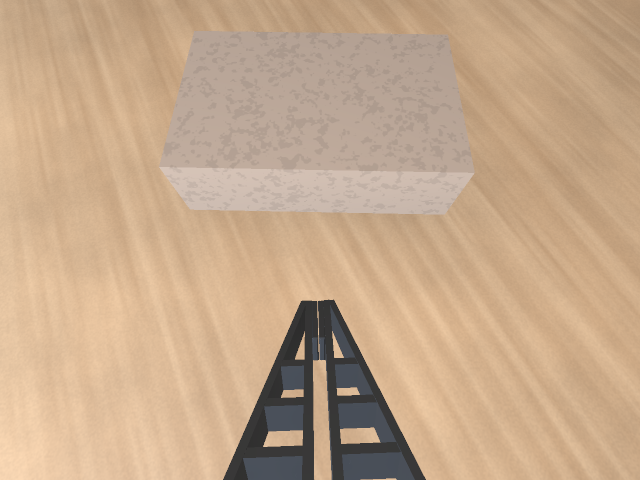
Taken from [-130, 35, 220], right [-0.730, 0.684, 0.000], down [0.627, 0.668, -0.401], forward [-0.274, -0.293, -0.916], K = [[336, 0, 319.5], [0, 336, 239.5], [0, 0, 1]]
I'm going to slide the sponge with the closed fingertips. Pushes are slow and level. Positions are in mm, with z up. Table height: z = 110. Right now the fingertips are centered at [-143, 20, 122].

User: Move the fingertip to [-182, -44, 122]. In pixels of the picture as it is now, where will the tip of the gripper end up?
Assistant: [277, 118]

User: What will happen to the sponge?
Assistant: It slides, and turns clockwise by about 25° (seen from above).
